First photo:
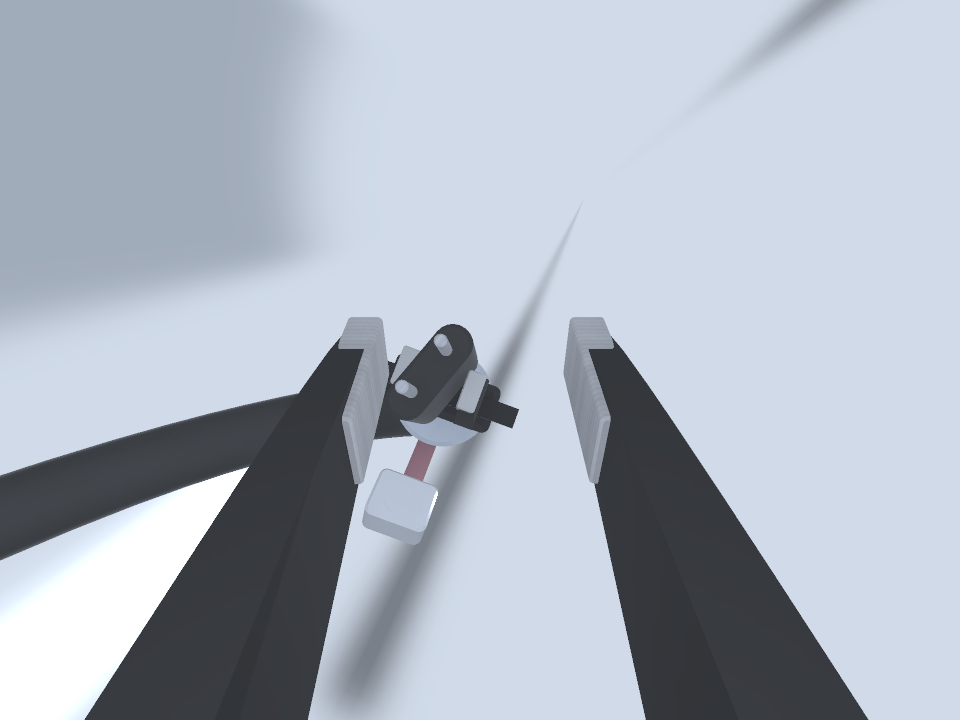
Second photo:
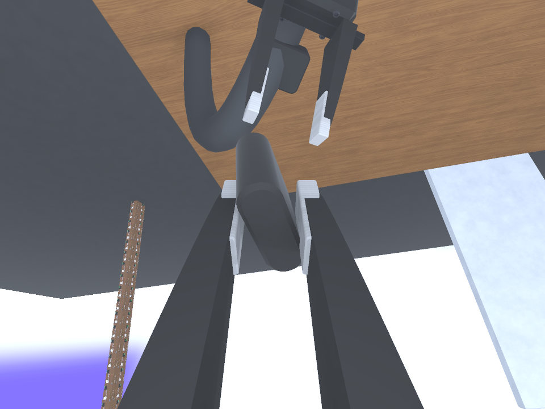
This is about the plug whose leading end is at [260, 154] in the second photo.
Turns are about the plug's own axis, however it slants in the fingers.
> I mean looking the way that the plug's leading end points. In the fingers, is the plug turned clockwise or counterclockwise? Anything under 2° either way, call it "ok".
Counterclockwise
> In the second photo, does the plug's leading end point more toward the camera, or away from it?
Away
